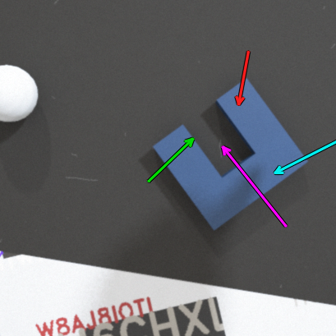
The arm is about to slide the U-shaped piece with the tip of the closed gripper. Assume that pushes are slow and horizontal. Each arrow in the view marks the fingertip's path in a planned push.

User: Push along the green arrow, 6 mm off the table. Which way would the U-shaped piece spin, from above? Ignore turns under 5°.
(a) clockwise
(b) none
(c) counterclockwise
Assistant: a
